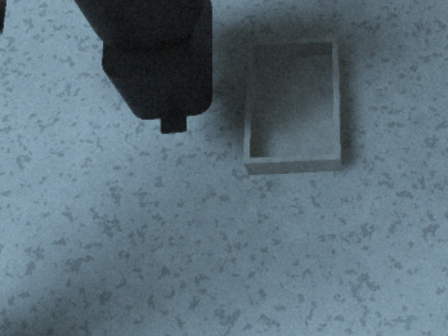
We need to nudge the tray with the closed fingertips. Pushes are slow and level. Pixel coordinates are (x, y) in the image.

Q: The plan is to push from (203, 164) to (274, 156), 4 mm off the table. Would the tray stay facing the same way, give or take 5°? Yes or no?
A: No
